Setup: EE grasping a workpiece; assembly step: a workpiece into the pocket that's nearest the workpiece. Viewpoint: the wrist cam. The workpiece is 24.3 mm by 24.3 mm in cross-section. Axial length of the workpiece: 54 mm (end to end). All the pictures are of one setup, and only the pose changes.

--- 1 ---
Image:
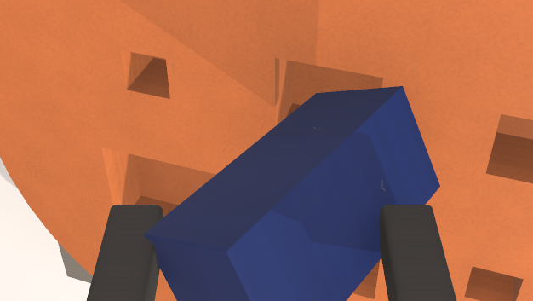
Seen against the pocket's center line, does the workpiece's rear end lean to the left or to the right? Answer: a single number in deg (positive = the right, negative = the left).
-20
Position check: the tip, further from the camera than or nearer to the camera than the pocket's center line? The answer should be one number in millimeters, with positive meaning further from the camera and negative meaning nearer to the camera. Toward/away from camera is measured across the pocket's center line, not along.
-3.2
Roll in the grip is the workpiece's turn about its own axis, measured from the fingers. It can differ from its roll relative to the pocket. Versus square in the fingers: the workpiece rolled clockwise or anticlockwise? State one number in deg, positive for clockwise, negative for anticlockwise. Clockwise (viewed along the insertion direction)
-29
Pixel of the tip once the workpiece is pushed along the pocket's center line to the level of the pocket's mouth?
[381, 120]
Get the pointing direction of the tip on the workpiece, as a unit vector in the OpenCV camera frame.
[0.62, -0.45, 0.64]
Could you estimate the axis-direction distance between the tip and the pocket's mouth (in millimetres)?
6.1 mm

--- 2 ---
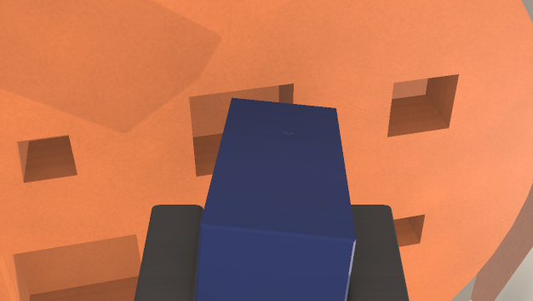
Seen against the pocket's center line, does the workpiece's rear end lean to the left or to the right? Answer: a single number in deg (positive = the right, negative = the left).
-10
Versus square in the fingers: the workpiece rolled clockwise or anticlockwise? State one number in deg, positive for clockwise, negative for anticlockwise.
5
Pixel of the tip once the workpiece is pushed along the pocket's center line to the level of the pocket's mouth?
[271, 127]
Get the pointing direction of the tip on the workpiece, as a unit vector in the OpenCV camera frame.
[0.03, -0.33, 0.94]
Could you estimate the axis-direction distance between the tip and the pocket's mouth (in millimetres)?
8.5 mm

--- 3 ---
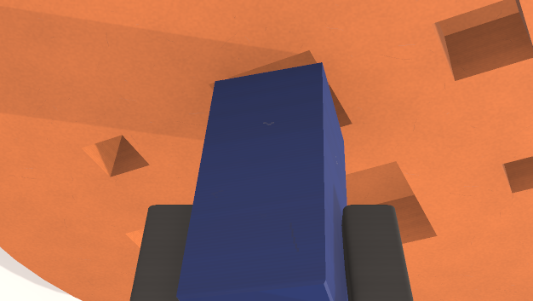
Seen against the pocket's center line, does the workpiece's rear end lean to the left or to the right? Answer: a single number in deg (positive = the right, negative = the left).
0
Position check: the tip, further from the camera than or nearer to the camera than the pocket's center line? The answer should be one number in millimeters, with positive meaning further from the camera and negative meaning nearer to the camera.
0.0
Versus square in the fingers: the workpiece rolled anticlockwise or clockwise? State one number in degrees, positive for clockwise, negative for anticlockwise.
-15
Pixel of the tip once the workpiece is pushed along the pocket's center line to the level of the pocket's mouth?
[281, 104]
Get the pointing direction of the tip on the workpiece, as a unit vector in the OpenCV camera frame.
[0.05, -0.63, 0.78]
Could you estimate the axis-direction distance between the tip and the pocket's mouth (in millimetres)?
2.1 mm

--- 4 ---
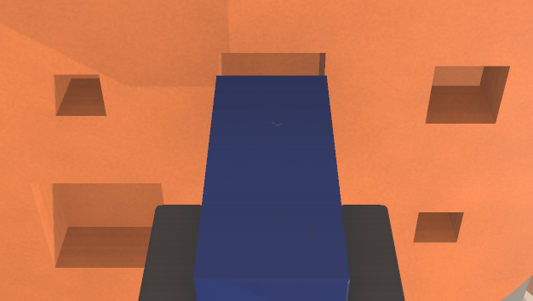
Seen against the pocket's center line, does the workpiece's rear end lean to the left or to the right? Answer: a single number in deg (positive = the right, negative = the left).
0
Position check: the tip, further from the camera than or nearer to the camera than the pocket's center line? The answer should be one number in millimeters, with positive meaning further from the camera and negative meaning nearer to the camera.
0.0
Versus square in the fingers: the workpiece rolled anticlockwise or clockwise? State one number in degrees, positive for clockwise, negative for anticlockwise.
0
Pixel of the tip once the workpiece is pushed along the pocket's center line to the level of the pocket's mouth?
[271, 95]
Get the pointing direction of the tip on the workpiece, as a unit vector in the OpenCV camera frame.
[0.00, -0.58, 0.81]
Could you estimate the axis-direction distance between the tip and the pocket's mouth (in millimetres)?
8.0 mm
